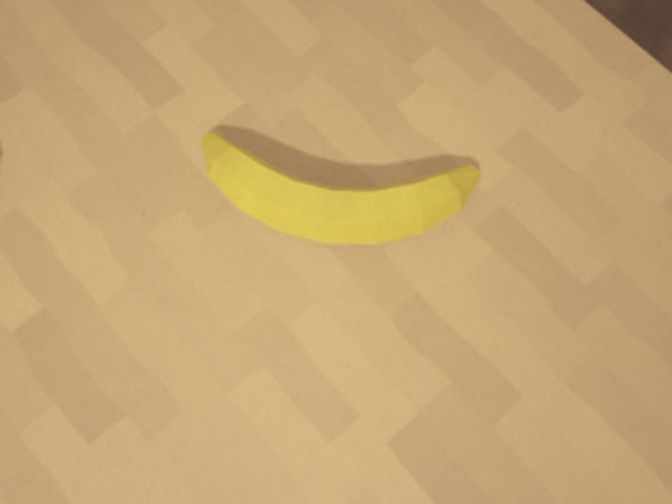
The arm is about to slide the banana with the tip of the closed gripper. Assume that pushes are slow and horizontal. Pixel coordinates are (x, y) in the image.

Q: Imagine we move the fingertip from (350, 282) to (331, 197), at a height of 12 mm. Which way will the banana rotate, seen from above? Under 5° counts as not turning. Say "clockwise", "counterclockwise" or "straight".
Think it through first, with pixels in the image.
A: In the image, it goes mostly up.
The center of mass is at (332, 199).
The push's line passes through the center of mass.
Pushing up, through the center of mass, slides it with almost no turn.
Answer: straight
